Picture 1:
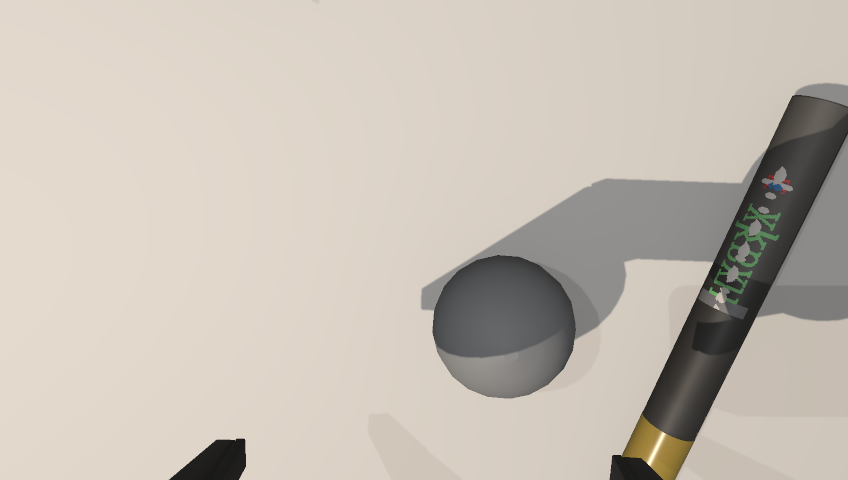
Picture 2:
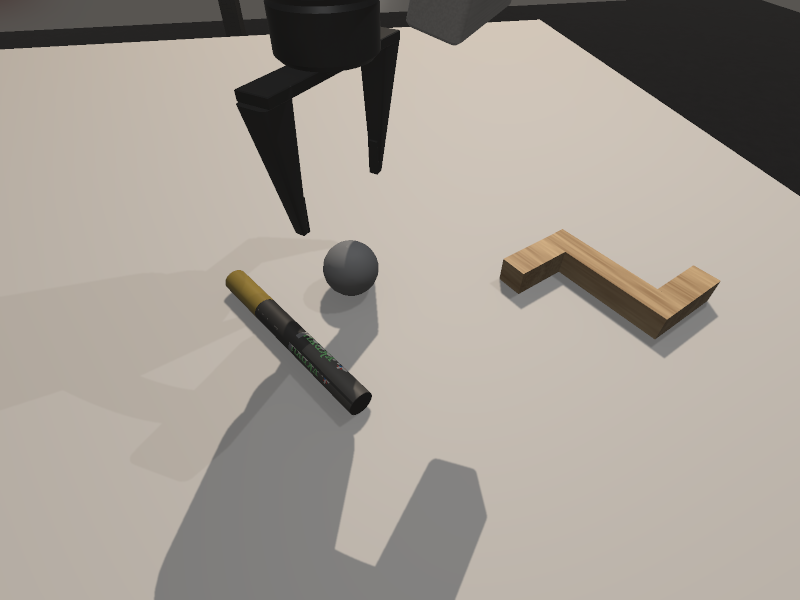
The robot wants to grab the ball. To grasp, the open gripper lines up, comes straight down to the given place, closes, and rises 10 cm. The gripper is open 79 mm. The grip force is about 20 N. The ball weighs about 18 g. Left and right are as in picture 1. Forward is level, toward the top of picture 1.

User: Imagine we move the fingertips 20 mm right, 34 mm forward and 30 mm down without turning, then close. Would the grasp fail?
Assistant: Yes.

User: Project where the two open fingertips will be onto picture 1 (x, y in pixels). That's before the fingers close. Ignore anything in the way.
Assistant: (353, 264) and (667, 276)
